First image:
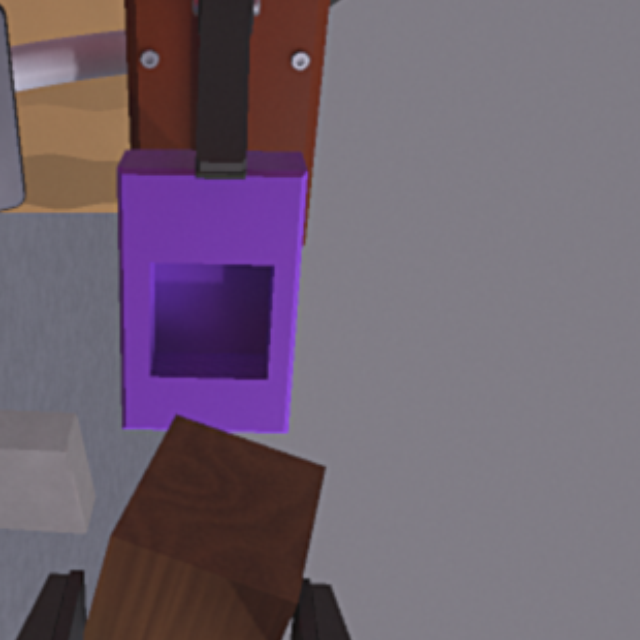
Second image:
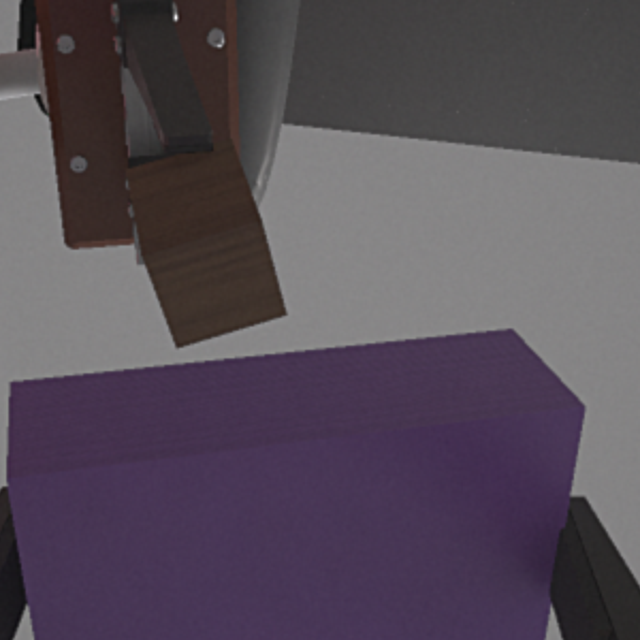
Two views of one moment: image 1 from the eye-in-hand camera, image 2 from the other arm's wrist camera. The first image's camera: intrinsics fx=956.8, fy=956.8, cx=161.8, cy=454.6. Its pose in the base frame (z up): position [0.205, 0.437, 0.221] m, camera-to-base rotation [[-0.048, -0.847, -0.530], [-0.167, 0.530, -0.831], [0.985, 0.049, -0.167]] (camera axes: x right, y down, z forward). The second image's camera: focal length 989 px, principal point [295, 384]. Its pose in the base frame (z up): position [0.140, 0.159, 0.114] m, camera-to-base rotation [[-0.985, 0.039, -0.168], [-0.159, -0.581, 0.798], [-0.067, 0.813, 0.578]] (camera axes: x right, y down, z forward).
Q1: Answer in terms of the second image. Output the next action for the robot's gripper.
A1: Tilt the held insert's tail end 4 degrees left and 10 degrees farther from the camera, pivoting on its leading end. Roll it 14 degrees counterclockwise, as seen from its tail end. Shift the held insert 4.3 mm closer to the camera. Then guide it straight in.

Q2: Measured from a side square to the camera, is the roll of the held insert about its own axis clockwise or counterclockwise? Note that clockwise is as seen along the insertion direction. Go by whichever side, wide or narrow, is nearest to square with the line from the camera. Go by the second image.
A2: clockwise

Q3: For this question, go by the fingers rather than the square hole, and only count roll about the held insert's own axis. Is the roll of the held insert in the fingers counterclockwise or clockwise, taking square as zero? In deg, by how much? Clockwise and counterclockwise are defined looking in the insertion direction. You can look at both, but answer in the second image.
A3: 14 degrees clockwise

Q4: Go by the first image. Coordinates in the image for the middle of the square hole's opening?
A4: [210, 323]

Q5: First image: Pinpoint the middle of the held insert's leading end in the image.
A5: [228, 503]

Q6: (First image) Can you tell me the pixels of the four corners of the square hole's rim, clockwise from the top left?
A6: [149, 262], [274, 265], [267, 380], [149, 377]

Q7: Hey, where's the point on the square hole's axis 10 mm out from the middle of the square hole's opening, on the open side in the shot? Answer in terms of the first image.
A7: [209, 340]

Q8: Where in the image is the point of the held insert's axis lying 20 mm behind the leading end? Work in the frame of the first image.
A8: [200, 580]

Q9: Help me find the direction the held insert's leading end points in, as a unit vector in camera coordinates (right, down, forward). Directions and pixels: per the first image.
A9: [0.25, -0.47, 0.85]

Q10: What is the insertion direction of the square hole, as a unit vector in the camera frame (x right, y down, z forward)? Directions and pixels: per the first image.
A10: [0.06, -0.48, 0.88]

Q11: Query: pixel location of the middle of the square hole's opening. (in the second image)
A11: [293, 484]

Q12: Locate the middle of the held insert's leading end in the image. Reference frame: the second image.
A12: [217, 287]

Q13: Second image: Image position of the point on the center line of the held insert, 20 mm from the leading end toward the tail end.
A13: [201, 231]

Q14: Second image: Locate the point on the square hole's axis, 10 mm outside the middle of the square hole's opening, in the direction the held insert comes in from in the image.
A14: [277, 442]

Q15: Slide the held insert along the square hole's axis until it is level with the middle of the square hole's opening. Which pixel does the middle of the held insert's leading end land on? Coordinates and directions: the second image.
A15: [306, 509]

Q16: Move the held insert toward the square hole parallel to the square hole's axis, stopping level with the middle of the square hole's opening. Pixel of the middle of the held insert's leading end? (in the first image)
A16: [228, 330]
